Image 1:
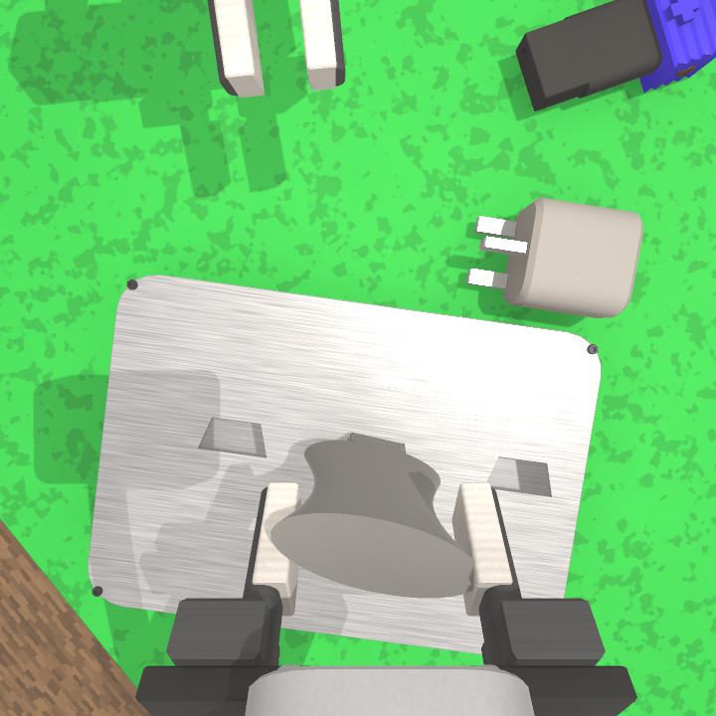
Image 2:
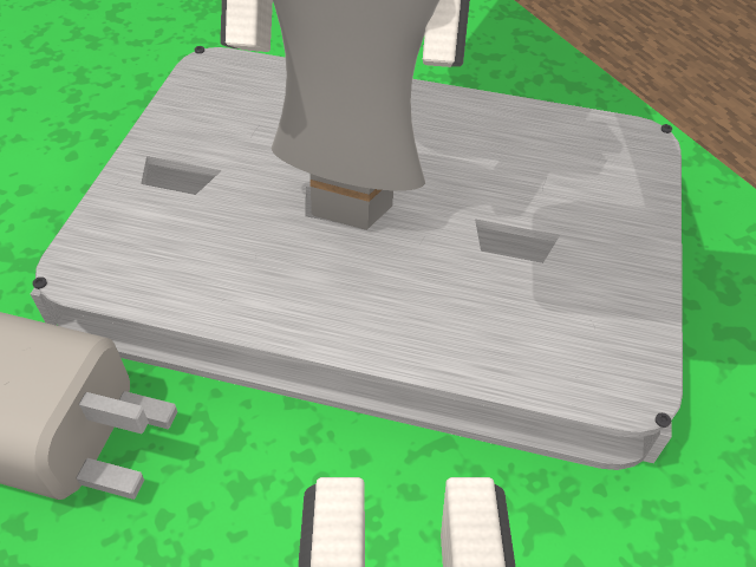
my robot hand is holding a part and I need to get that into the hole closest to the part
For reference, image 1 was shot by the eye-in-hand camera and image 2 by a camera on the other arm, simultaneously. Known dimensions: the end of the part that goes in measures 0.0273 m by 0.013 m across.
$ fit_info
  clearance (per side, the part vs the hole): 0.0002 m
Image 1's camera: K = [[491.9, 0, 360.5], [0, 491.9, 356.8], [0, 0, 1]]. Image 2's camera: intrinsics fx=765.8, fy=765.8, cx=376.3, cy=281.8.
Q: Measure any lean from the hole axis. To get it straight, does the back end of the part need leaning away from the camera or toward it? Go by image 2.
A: Toward the camera
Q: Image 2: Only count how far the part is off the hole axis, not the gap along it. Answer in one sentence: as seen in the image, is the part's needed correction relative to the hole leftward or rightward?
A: Its needed correction is leftward.
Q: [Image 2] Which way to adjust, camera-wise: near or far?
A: Far.
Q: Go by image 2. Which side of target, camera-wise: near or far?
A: Near.
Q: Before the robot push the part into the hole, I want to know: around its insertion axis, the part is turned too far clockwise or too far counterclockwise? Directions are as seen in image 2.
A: Too far clockwise
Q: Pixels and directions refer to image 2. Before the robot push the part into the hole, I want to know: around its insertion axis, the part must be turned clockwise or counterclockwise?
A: Counterclockwise
